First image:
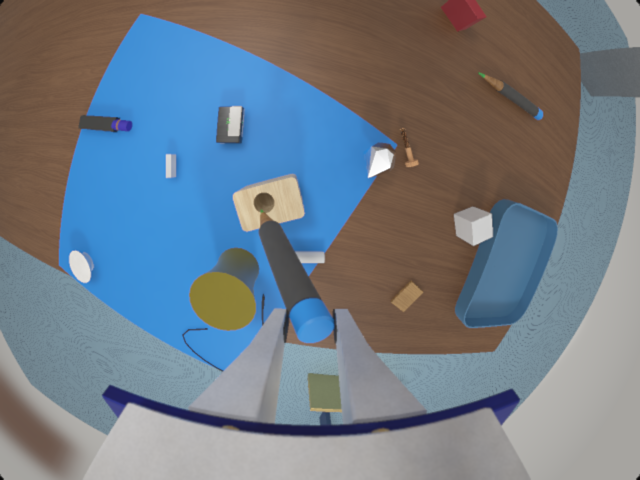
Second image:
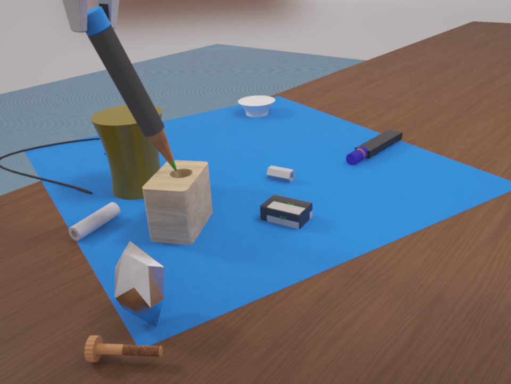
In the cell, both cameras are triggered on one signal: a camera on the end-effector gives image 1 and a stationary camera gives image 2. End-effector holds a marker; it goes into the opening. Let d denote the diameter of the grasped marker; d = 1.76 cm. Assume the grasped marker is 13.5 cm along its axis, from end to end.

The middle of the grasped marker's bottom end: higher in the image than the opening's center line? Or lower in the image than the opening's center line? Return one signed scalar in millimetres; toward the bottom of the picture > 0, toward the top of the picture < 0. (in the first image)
7

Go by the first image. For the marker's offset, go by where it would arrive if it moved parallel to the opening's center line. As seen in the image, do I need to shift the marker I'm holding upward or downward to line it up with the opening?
upward

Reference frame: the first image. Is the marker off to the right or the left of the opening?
It's off to the left.

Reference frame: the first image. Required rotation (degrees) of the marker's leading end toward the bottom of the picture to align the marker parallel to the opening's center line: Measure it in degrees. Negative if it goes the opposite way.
11
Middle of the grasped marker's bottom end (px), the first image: (261, 210)
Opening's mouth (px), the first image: (264, 202)
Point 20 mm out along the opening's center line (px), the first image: (260, 207)
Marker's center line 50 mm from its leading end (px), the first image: (273, 238)
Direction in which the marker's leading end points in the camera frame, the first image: [-0.37, -0.48, 0.79]
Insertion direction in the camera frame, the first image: [-0.09, -0.33, 0.94]
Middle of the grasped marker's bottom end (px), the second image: (176, 170)
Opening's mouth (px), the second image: (181, 173)
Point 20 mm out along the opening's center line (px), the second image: (178, 149)
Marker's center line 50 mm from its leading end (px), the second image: (147, 118)
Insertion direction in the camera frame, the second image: [0.04, 0.90, 0.43]
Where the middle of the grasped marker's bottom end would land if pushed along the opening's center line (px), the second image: (176, 170)
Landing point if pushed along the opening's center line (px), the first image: (261, 210)

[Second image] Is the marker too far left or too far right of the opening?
left

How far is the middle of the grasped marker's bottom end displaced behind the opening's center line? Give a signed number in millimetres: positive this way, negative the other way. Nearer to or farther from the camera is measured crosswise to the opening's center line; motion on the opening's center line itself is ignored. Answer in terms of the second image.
6

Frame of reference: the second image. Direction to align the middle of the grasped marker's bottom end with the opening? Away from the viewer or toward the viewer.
Toward
